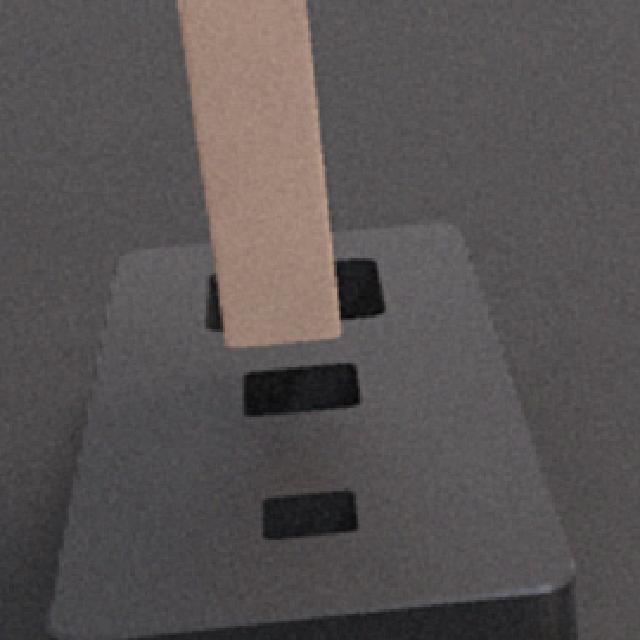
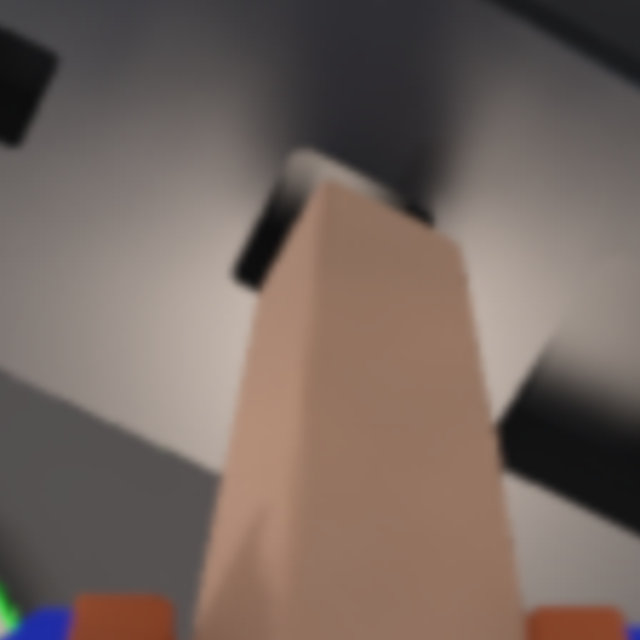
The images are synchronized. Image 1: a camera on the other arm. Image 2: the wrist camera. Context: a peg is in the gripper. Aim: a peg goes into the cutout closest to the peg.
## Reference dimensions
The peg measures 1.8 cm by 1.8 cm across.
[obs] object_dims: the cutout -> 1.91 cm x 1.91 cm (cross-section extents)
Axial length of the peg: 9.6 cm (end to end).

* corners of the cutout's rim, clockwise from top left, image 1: (242, 372), (356, 361), (362, 406), (242, 418)
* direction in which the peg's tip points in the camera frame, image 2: [0.05, -0.44, 0.90]
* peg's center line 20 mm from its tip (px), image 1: (267, 200)
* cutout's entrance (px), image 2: (331, 248)
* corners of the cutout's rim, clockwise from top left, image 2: (297, 143), (441, 217), (364, 347), (225, 279)
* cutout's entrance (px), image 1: (300, 389)
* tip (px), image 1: (282, 322)
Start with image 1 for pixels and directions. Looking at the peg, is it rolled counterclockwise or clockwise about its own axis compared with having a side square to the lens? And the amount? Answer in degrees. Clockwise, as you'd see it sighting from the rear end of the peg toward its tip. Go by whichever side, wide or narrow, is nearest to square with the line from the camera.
1° clockwise
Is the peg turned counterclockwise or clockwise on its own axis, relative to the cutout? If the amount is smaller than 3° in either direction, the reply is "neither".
neither
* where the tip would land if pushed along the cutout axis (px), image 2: (359, 247)
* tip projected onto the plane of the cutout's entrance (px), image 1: (290, 383)
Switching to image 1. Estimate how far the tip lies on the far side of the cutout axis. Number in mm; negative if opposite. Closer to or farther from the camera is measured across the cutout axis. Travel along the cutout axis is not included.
+2.8
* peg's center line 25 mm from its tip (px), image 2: (357, 370)
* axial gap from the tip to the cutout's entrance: 10.6 mm
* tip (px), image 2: (358, 278)
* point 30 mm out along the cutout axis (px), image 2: (325, 348)
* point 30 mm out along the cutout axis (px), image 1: (279, 208)
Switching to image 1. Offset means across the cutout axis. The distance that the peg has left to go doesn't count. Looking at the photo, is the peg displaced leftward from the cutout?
Yes
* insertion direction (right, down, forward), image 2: [0.05, -0.44, 0.90]
